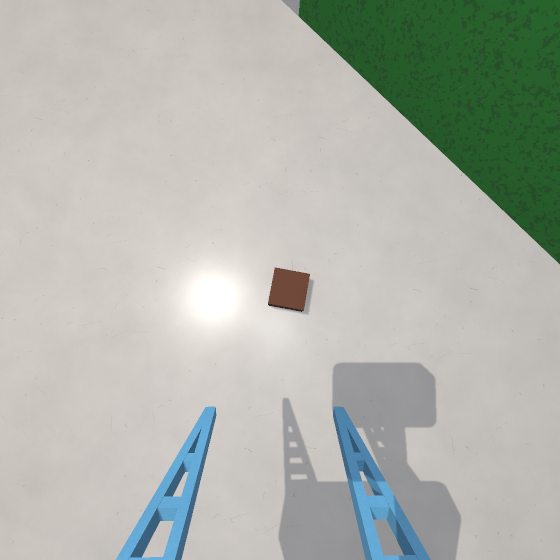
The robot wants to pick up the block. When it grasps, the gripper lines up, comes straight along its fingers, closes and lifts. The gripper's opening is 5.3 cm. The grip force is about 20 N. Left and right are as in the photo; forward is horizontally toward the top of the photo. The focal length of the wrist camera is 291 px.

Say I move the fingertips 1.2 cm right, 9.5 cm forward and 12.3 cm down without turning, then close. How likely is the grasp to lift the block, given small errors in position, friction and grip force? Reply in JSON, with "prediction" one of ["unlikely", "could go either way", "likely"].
{"prediction": "unlikely"}

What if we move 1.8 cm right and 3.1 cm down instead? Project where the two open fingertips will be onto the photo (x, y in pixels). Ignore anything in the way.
(259, 395) and (353, 395)

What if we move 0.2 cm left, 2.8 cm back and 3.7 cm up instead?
(182, 537) and (351, 536)

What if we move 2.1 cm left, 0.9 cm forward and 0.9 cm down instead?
(175, 386) and (285, 386)

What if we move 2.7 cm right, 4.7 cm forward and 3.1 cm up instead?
(275, 299) and (415, 300)

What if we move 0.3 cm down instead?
(217, 409) and (331, 409)

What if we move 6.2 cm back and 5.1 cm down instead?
(229, 499) and (319, 499)

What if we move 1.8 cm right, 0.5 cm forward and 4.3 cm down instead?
(261, 383) and (349, 383)

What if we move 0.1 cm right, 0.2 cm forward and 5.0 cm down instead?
(234, 385) and (319, 385)
